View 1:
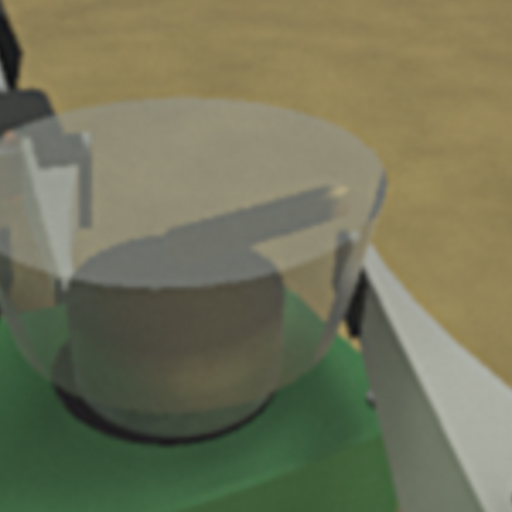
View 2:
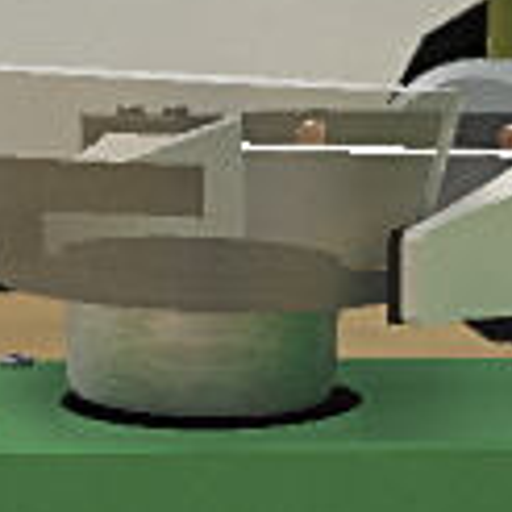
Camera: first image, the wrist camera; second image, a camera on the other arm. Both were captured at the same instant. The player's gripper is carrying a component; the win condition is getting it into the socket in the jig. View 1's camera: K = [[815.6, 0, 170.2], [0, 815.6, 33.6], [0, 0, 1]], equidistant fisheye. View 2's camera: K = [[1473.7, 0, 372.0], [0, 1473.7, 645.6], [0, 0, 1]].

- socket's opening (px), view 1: (164, 369)
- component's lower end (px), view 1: (177, 370)
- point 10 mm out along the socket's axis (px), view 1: (165, 318)
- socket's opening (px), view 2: (212, 397)
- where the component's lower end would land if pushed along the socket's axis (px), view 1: (177, 374)
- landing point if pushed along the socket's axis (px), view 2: (202, 394)

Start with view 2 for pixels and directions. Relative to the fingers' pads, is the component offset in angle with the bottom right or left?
left
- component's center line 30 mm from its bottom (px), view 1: (172, 201)
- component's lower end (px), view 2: (202, 388)

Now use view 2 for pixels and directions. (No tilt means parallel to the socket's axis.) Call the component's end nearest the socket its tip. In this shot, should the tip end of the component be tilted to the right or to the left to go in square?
It should be tilted to the right.
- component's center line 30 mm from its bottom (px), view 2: (204, 122)

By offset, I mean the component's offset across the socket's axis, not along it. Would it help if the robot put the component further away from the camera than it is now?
No

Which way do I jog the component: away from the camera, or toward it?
toward
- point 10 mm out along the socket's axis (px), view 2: (210, 312)

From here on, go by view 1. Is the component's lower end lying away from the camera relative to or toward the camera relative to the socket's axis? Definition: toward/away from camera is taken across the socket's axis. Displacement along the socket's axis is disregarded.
toward
